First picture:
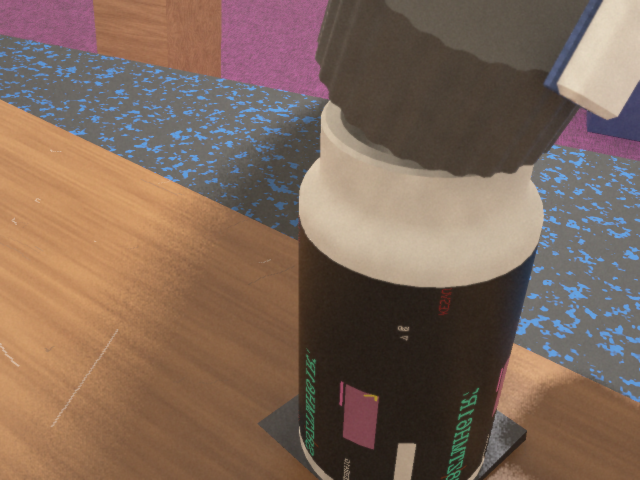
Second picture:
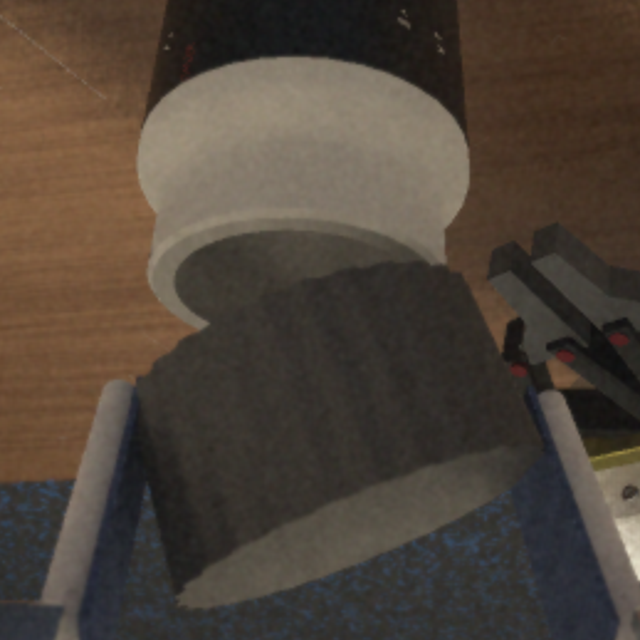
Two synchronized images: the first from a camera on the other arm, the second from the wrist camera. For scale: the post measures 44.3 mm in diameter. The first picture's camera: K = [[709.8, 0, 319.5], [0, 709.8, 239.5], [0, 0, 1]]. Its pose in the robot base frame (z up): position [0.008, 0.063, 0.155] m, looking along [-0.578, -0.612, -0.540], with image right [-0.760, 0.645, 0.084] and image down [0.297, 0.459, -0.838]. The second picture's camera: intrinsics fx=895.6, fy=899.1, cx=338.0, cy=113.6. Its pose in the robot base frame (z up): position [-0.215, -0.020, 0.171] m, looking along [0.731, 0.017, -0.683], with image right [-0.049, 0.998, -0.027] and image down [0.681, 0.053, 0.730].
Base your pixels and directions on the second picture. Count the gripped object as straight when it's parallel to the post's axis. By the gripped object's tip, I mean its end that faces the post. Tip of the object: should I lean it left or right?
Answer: Right.
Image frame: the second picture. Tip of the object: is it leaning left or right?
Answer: Left.
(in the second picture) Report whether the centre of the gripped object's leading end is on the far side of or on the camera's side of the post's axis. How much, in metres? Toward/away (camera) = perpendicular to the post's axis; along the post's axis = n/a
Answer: 0.000 m
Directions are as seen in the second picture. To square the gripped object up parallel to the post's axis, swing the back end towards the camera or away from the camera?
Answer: Towards
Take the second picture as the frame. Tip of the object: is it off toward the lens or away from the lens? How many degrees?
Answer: Toward the lens, 1.9°
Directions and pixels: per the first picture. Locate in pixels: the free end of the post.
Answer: (429, 117)
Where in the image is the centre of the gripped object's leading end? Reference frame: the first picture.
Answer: (440, 77)
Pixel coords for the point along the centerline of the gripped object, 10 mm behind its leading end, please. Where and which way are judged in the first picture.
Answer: (460, 37)
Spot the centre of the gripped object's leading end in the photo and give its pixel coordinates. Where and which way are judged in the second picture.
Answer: (306, 354)
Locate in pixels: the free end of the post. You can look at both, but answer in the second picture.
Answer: (297, 292)
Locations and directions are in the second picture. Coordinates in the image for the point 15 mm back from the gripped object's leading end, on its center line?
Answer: (342, 457)
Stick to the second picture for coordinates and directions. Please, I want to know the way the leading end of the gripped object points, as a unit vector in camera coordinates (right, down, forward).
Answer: [-0.34, -0.77, 0.53]
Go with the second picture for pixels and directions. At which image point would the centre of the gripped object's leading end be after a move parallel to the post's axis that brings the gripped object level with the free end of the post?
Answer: (309, 294)
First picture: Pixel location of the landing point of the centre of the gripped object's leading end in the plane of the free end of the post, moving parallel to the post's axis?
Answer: (435, 121)
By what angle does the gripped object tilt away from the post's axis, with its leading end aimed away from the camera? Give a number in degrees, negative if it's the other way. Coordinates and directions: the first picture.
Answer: 15.5
